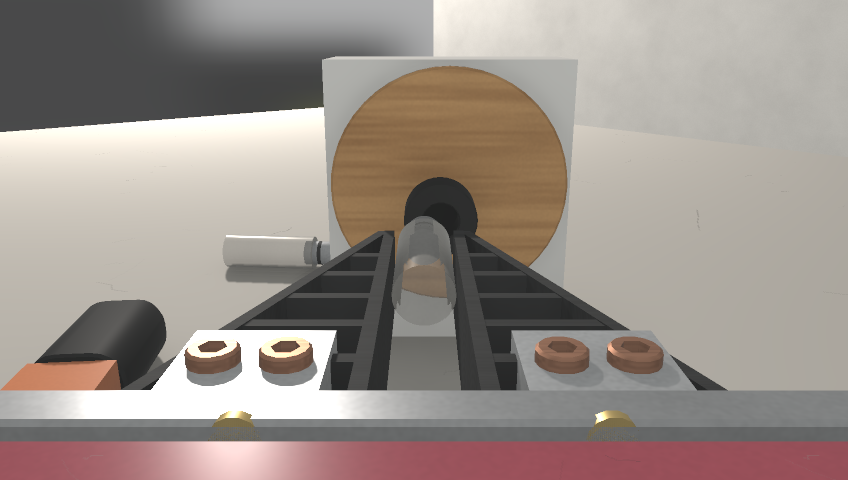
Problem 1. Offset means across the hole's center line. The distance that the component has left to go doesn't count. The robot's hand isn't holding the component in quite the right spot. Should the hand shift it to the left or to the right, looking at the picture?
It should shift it to the right.
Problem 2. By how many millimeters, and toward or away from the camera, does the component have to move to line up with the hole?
1.3 mm toward the camera.
